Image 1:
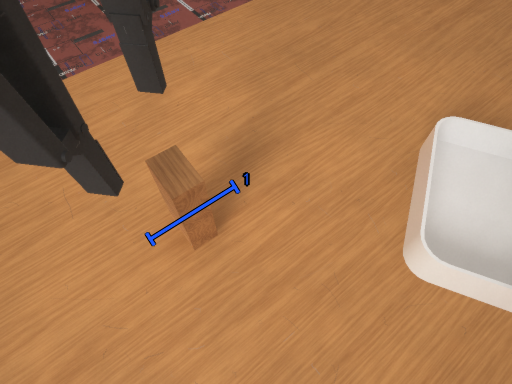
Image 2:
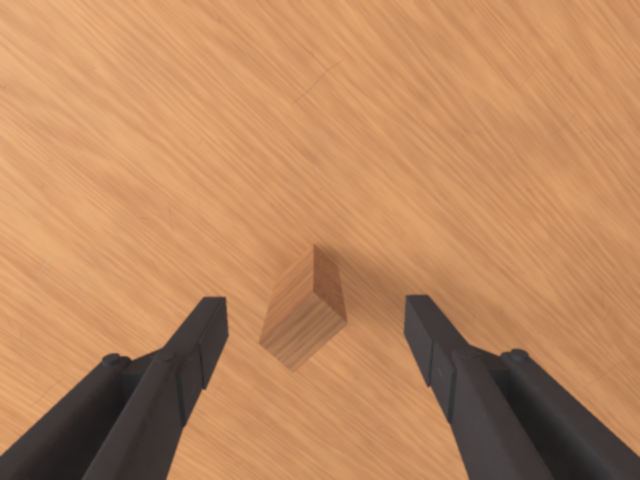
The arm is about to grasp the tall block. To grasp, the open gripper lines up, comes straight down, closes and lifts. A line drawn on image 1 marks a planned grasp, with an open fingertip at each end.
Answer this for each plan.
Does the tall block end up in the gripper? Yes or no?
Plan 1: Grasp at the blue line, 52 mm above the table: Yes
